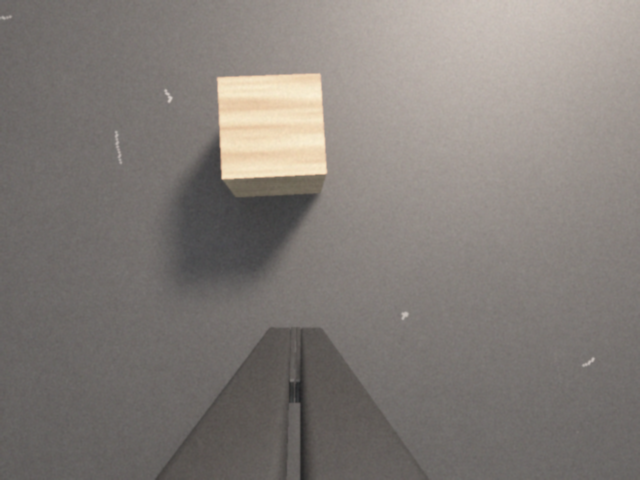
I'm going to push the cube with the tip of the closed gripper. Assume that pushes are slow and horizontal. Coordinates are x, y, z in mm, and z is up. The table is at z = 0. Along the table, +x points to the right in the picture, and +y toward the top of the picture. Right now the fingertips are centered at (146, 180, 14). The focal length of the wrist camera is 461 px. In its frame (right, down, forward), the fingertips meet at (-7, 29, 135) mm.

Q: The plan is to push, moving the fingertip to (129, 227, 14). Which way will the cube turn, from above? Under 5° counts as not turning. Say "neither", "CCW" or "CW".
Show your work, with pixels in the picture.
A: The push goes from (295, 337) to (239, 179).
In the picture, it goes mostly up.
The center of mass is at (274, 140).
The push's line passes left of the center of mass.
Pushing up, left of the center of mass, turns it clockwise.
Answer: CW
